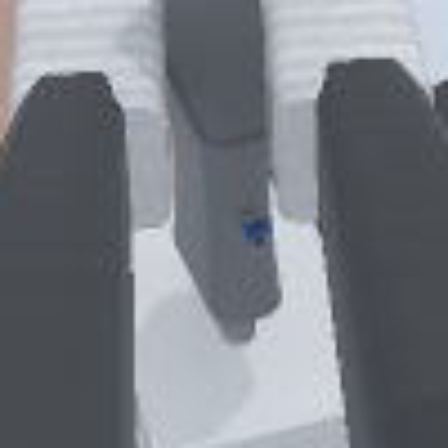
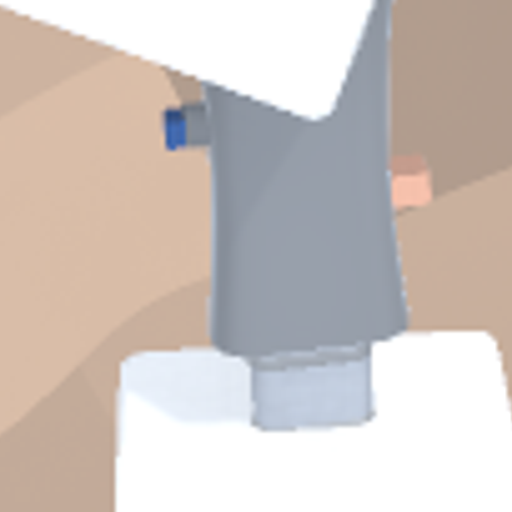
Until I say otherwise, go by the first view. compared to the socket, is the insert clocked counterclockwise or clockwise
counterclockwise
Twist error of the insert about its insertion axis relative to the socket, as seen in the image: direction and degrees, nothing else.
counterclockwise 6°
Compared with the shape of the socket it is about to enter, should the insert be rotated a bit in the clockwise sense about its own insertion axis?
Yes
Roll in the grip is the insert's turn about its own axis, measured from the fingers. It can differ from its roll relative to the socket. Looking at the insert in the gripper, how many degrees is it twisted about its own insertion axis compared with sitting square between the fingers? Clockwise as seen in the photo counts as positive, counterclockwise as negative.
-20°
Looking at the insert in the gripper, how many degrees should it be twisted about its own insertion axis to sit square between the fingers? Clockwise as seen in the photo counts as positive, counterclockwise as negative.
20°
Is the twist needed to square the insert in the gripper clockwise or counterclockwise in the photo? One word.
clockwise
